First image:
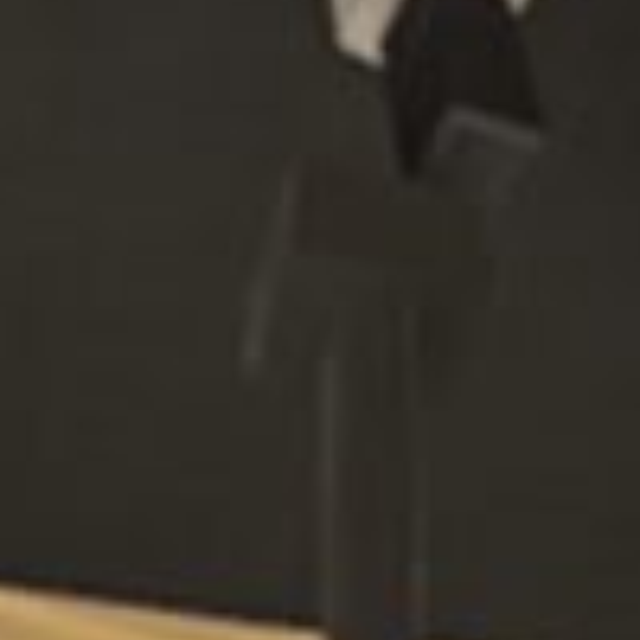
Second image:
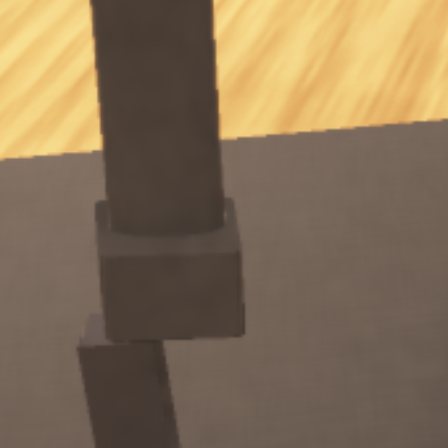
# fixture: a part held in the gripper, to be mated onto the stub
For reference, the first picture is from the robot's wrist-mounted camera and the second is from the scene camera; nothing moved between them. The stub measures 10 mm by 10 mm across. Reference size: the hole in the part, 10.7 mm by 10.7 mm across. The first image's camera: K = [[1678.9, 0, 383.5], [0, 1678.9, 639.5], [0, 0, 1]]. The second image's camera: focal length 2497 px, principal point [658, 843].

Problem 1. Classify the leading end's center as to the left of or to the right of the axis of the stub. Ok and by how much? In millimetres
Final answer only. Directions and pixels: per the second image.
7.5 mm right
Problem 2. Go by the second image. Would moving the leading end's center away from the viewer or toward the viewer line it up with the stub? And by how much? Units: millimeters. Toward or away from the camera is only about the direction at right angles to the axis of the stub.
9.0 mm away
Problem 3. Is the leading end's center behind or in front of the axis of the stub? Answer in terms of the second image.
In front
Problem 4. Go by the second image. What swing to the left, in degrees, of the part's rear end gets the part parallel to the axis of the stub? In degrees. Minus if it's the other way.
4.9
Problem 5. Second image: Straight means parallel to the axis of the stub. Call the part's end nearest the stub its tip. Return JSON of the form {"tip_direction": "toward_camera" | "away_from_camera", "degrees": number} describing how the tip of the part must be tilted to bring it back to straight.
{"tip_direction": "toward_camera", "degrees": 4.3}
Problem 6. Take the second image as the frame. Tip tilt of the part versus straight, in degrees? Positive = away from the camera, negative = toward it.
+4.3°
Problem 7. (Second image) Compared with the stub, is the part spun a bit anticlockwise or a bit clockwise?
anticlockwise
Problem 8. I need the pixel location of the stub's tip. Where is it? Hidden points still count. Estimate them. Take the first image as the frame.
[477, 171]
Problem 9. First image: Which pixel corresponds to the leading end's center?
[366, 250]
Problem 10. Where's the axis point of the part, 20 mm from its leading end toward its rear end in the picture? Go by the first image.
[368, 414]
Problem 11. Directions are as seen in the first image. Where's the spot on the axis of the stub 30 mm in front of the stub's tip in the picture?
[531, 401]
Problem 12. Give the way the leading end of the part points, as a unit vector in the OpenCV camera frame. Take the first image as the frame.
[-0.01, -0.83, 0.56]
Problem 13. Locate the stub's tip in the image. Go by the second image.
[116, 322]
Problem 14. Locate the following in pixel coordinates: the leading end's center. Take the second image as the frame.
[172, 311]
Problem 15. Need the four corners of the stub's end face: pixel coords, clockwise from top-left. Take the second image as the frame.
[90, 314], [148, 309], [142, 331], [84, 335]
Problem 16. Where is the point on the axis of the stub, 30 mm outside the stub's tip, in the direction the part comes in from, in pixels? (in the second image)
[77, 101]
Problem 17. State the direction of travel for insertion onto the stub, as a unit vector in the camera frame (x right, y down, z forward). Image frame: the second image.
[0.05, 0.83, 0.55]
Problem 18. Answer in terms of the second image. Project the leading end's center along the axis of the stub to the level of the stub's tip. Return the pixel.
[177, 339]
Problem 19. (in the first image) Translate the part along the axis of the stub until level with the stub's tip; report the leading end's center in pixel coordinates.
[361, 222]
